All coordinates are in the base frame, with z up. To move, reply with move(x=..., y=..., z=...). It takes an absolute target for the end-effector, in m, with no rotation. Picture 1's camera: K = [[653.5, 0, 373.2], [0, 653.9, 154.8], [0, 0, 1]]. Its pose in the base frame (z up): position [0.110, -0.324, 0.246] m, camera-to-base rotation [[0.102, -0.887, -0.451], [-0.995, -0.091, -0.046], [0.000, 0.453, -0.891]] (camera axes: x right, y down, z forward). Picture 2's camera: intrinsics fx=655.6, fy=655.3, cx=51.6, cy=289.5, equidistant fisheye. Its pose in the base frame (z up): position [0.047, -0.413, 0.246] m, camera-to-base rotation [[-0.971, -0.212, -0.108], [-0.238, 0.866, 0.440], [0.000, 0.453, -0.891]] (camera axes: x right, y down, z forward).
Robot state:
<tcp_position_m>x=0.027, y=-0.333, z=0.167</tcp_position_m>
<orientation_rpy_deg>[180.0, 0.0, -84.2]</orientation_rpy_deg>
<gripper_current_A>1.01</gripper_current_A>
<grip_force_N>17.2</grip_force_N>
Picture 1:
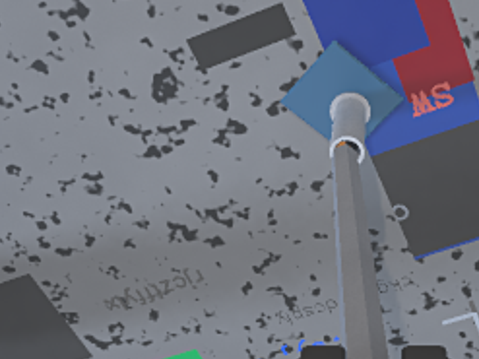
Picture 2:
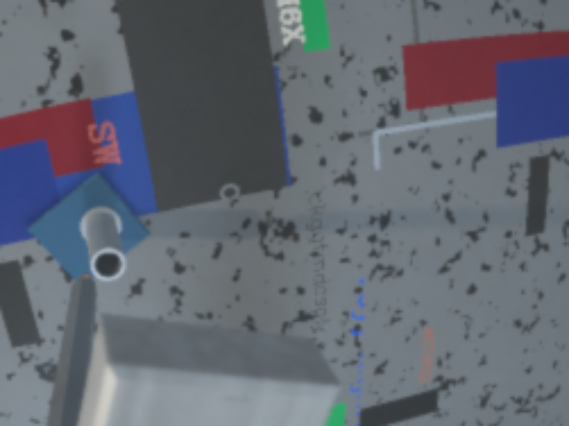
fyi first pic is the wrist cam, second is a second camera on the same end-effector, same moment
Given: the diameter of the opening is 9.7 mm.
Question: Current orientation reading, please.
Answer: [180.0, 0.0, -84.2]
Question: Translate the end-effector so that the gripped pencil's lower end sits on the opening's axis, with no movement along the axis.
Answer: move(x=0.019, y=-0.335, z=0.167)
